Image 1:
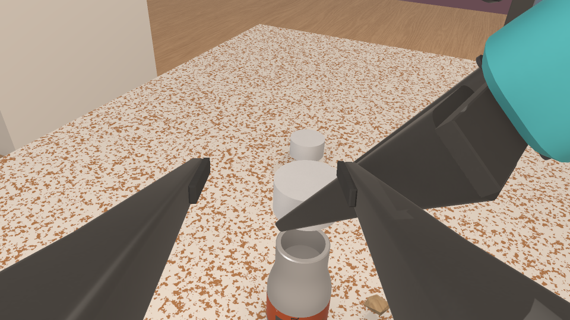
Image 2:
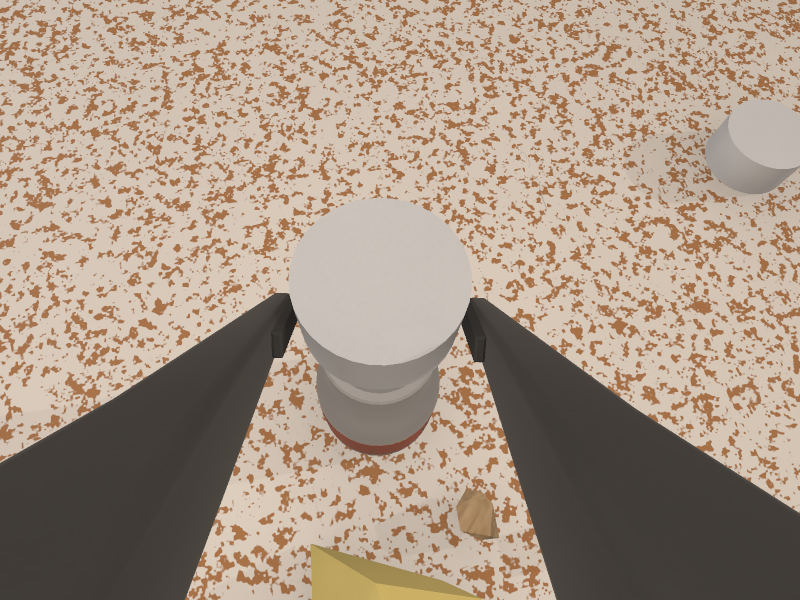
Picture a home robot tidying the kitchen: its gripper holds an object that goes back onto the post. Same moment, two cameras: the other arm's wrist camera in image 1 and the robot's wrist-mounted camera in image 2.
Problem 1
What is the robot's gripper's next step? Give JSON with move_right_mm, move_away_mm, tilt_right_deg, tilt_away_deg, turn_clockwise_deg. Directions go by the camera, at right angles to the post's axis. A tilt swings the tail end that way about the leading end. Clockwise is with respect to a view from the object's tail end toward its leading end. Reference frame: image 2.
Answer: {"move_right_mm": 0.0, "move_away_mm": 0.0, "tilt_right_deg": 0, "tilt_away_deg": 0, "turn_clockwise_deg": 0}
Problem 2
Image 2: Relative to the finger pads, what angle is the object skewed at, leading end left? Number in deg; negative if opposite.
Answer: 0
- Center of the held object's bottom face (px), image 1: (306,208)
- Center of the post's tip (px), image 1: (303,242)
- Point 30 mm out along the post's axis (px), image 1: (306,203)
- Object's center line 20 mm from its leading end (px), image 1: (308,179)
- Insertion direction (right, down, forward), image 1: [-0.04, 0.83, 0.55]
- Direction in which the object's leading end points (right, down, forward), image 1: [-0.04, 0.83, 0.55]
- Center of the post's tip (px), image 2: (379,345)
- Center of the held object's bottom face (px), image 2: (379,311)
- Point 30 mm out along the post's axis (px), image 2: (380,306)
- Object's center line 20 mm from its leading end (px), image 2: (380,277)
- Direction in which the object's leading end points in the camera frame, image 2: [-0.03, 0.39, 0.92]
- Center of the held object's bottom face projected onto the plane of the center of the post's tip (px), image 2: (379,345)
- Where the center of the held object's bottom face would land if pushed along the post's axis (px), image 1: (303,242)
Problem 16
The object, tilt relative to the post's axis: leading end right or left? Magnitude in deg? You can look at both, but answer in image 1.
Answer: 0°
